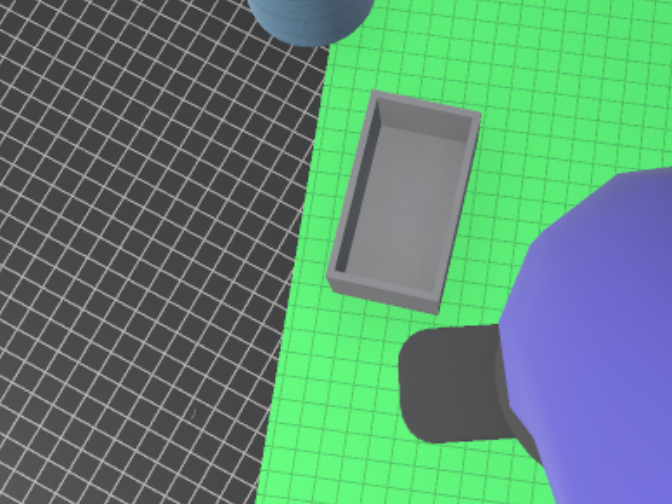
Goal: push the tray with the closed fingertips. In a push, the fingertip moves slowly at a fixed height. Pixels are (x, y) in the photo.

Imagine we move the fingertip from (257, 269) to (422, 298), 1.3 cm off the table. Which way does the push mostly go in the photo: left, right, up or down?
right

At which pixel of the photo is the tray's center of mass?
(405, 206)

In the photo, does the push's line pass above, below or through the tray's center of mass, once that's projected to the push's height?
Below it

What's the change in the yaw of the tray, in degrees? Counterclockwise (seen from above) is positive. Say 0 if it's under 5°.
50
